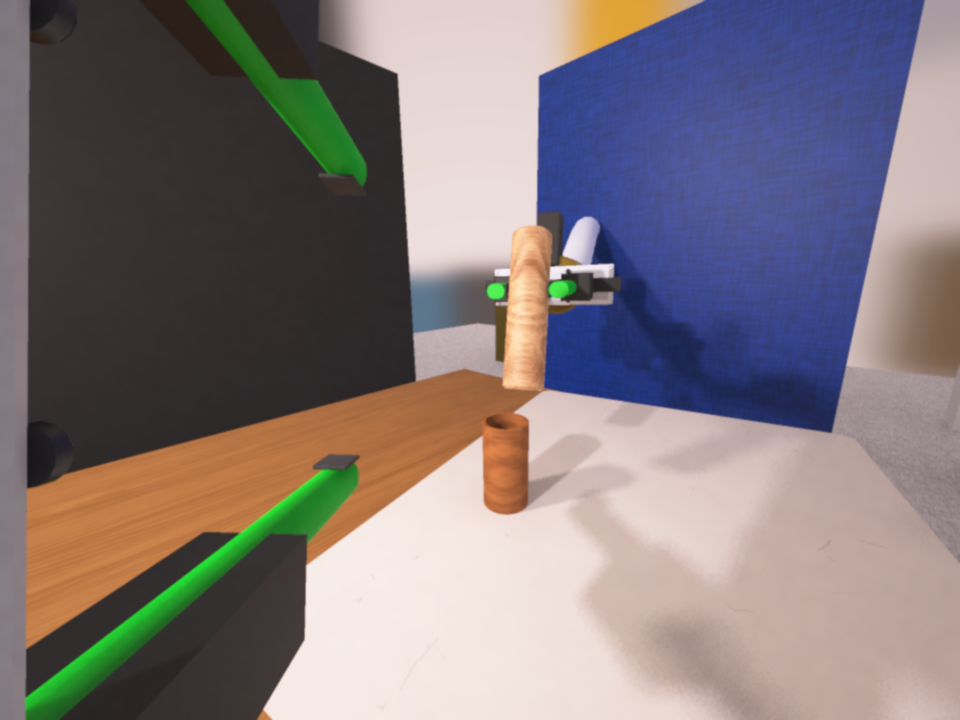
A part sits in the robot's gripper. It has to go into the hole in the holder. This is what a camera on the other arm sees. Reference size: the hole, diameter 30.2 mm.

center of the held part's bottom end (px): x=522, y=389
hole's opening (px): x=505, y=421
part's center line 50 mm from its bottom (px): x=527, y=321
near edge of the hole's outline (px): x=505, y=429
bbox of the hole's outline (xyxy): [485, 413, 525, 429]
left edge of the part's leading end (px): x=505, y=388
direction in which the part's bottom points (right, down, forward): [-0.07, 0.99, -0.09]
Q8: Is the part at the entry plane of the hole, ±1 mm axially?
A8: no
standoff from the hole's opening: 26.0 mm
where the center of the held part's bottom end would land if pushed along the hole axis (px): x=522, y=423
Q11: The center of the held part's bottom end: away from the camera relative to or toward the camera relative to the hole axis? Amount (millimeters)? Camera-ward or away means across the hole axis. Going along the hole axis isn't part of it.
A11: toward, 3.1 mm
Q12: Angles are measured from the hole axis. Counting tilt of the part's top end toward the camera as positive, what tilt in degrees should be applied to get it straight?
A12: 19°
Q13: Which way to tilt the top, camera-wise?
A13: Toward the camera.
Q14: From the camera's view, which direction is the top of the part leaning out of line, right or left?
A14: Right
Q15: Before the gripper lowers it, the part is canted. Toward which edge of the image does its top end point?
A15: Right
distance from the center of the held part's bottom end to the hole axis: 13.1 mm
